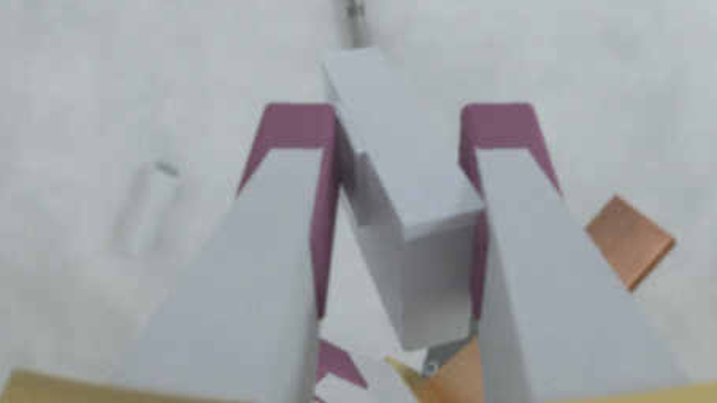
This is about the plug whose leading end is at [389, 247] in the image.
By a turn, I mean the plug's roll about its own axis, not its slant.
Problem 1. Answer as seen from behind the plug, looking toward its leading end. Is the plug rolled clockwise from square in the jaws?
No
